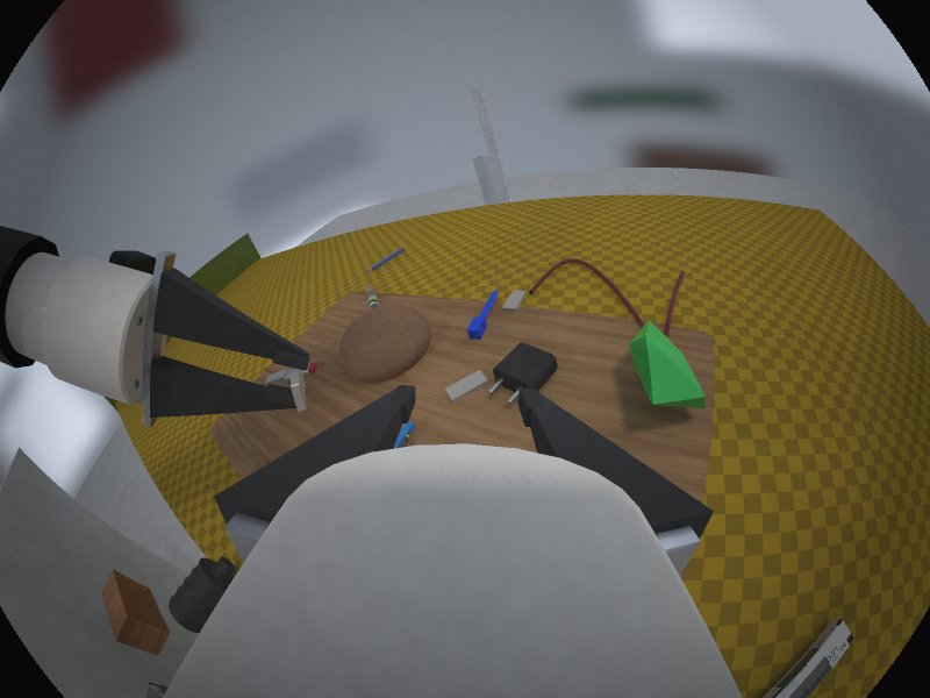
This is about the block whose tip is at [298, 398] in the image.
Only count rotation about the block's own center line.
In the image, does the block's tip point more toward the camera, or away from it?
toward

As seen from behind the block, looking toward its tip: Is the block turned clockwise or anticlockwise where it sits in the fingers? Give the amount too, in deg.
clockwise, 26°
